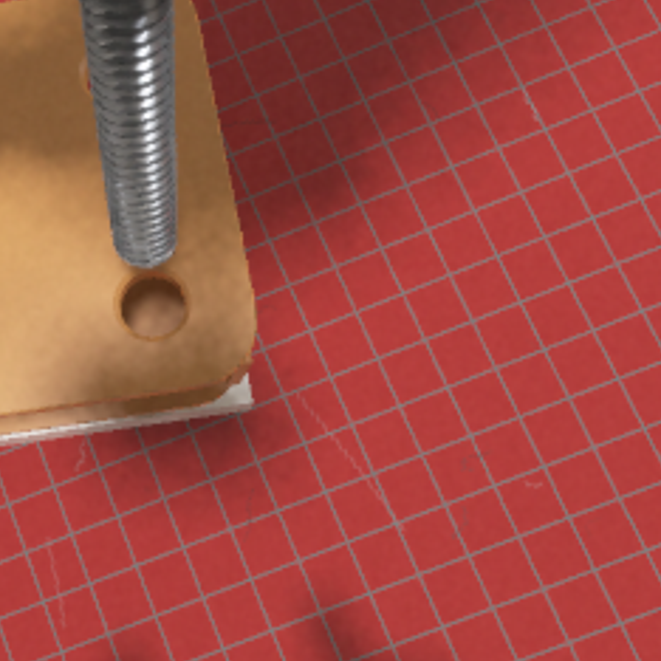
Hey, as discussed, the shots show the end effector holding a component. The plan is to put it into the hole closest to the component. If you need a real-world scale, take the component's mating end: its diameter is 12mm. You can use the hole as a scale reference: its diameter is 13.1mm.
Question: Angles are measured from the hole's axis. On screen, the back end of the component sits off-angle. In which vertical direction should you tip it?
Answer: Down
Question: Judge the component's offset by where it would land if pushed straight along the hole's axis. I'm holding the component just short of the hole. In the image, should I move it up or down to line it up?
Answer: down
